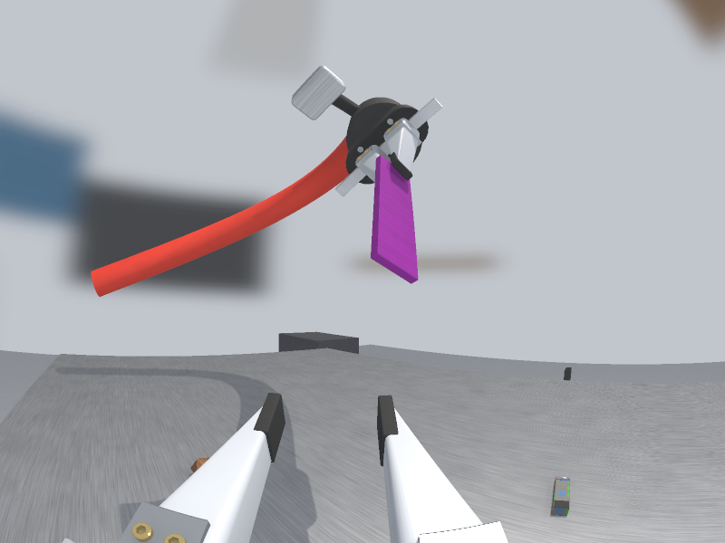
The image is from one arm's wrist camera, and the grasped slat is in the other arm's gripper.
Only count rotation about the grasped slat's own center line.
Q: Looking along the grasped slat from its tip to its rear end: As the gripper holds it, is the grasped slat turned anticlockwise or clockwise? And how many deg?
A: Anticlockwise, 5 deg
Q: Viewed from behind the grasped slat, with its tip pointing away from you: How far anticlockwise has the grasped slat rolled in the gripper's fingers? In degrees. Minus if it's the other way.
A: -5
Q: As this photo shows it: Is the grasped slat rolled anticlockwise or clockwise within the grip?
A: Anticlockwise
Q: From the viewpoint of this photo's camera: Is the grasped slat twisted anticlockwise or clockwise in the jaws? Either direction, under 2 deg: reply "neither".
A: Anticlockwise
